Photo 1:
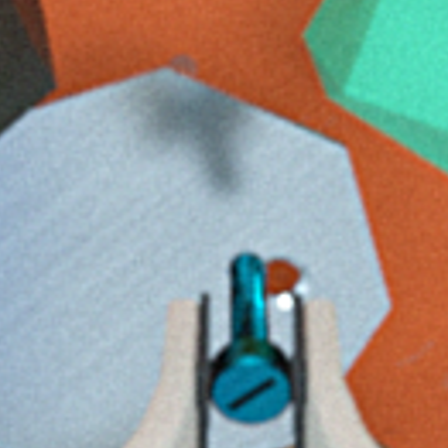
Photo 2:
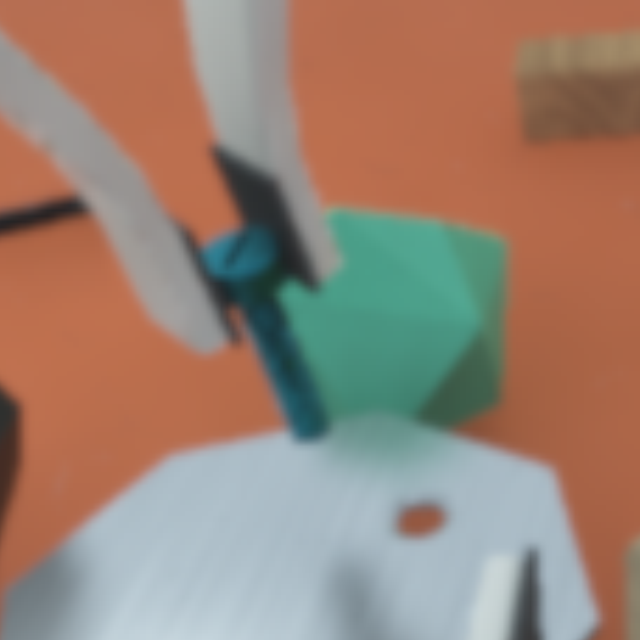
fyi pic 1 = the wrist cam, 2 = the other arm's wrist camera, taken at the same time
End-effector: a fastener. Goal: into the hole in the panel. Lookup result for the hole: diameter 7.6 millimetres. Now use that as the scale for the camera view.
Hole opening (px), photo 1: (279, 281)
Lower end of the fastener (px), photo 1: (246, 266)
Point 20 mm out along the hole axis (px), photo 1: (298, 352)
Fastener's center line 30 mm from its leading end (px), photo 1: (251, 385)
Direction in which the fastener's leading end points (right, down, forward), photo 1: [0.01, -0.45, 0.89]
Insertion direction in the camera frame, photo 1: [-0.09, -0.46, 0.88]
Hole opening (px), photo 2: (419, 514)
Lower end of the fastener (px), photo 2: (311, 431)
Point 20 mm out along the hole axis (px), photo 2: (394, 405)
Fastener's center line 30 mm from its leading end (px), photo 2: (241, 263)
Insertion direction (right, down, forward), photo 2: [0.08, 0.80, 0.60]
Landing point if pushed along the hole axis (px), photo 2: (331, 502)
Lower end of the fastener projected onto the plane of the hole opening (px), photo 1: (236, 223)
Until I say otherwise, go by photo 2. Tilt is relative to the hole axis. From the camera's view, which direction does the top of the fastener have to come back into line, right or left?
Right
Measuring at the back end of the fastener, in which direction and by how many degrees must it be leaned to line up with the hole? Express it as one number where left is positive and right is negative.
-5.6°
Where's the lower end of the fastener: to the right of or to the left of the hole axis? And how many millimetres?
Left, 11.8 mm
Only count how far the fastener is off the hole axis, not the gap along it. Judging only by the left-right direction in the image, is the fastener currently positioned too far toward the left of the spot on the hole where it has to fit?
Yes
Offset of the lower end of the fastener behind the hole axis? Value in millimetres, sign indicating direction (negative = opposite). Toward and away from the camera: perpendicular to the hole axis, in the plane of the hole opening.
+7.8
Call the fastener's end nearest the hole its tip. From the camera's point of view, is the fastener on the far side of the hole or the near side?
The far side
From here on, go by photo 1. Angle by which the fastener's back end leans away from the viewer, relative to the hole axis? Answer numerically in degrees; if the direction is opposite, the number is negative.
-1.8
